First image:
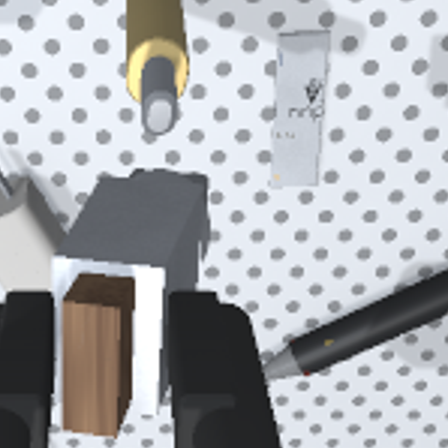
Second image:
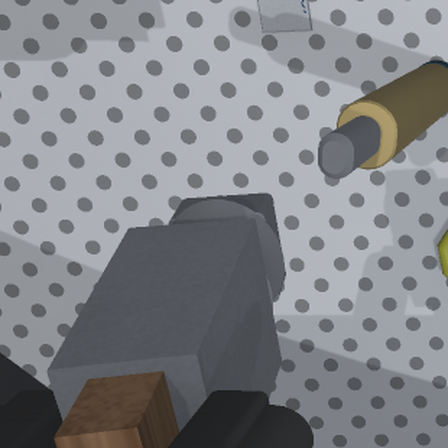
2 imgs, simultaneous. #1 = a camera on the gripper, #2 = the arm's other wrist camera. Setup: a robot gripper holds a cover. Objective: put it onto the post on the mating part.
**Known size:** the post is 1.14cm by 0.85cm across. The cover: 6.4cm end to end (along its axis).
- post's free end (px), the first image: (159, 116)
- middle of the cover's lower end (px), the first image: (168, 215)
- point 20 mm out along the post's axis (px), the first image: (161, 154)
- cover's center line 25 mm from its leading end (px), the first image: (143, 264)
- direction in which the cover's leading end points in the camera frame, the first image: [0.23, -0.45, 0.86]
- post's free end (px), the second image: (333, 157)
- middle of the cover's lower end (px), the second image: (235, 239)
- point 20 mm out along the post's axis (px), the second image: (301, 179)
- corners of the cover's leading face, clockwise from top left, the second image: (180, 198), (272, 191), (287, 278), (200, 285)
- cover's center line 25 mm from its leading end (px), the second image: (201, 316)
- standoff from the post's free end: 51.3 mm
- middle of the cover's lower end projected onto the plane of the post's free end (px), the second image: (333, 169)
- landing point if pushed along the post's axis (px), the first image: (161, 105)

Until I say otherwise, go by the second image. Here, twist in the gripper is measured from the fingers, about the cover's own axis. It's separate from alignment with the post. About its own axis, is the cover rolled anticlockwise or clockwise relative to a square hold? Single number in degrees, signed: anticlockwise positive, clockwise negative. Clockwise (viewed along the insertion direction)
-1.1

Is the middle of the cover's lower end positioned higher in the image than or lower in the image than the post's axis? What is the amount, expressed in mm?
2.9 mm lower

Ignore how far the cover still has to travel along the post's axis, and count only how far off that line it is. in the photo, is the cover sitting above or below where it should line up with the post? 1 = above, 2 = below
2

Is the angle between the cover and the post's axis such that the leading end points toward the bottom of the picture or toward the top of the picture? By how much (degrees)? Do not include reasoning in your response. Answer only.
9.7° up

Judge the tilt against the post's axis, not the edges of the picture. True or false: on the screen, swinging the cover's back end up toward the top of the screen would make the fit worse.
False

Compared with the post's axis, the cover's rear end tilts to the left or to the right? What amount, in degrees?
11.8° right

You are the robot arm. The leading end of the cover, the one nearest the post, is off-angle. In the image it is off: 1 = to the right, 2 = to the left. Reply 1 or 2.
2

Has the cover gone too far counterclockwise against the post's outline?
Yes

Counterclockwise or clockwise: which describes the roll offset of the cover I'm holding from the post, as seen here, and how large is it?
Counterclockwise, 8.1°.
